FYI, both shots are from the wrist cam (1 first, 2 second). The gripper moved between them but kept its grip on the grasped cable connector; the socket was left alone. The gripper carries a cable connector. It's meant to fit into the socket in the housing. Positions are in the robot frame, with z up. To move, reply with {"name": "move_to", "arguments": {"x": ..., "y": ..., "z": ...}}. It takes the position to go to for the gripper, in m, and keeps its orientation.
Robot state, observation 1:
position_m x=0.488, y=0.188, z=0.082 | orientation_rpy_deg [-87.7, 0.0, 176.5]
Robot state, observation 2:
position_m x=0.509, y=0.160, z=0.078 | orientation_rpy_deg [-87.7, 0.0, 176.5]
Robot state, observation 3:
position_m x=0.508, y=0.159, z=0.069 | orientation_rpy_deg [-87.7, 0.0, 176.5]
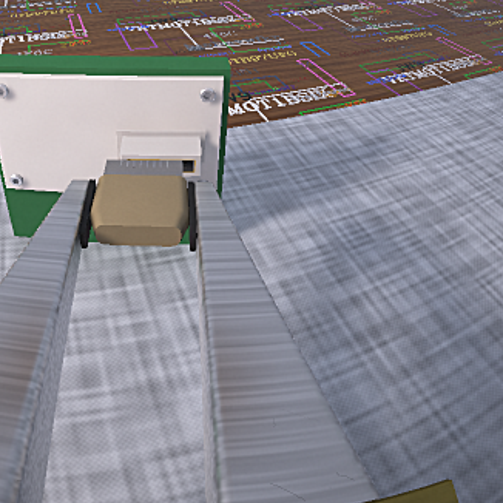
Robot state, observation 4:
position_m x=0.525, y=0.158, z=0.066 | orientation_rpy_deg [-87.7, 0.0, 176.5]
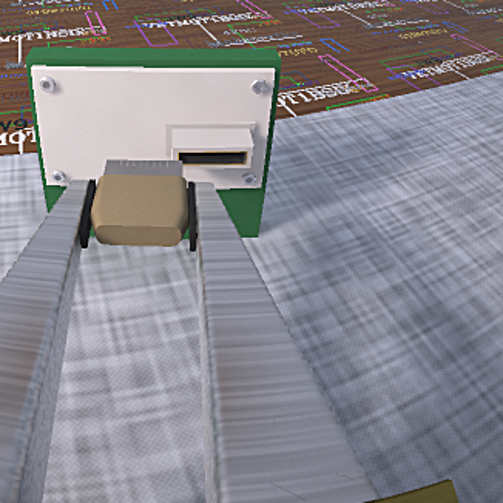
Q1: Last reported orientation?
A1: [-87.7, 0.0, 176.5]

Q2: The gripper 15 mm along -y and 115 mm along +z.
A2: {"name": "move_to", "arguments": {"x": 0.525, "y": 0.143, "z": 0.181}}
